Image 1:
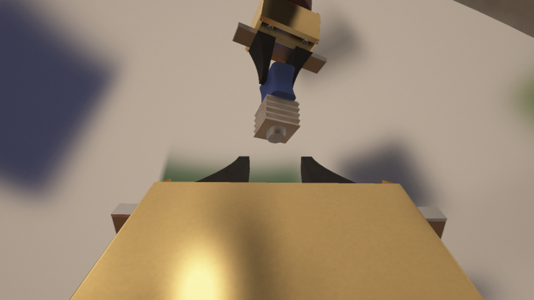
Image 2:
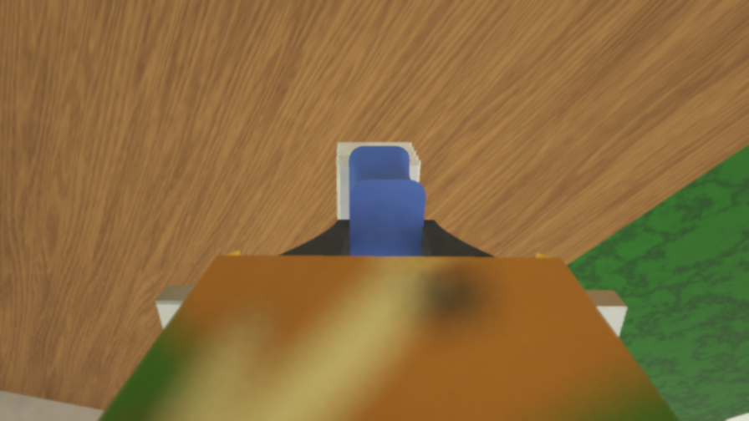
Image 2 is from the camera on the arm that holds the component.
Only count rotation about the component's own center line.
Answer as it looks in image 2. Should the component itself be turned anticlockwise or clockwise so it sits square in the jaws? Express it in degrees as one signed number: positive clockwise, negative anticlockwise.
-2
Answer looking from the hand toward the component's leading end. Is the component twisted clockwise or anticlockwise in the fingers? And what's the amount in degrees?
Clockwise, 2°
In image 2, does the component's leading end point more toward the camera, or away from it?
Away
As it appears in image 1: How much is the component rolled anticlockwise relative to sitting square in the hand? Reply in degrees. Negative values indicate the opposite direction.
2
